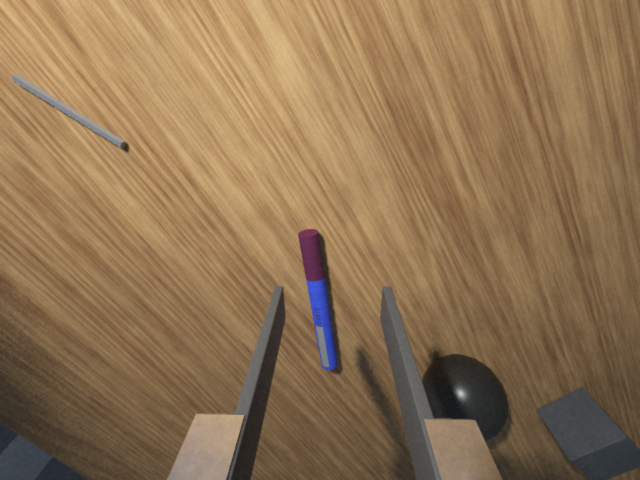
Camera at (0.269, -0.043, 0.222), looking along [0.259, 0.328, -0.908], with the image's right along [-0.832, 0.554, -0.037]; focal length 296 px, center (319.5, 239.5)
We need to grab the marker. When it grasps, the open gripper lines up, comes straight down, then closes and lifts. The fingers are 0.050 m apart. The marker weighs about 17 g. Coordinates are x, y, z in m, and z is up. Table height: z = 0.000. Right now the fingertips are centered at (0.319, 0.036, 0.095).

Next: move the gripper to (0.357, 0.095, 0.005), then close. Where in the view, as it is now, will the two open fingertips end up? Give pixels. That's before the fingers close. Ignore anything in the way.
(304, 305) and (360, 305)

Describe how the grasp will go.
It's held firmly, and lifts cleanly.

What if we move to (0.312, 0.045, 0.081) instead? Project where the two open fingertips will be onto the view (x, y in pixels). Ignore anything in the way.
(307, 291) and (395, 291)

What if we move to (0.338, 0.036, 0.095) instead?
(257, 316) and (350, 317)

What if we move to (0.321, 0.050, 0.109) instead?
(293, 340) and (394, 341)

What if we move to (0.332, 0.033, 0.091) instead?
(263, 303) and (355, 304)
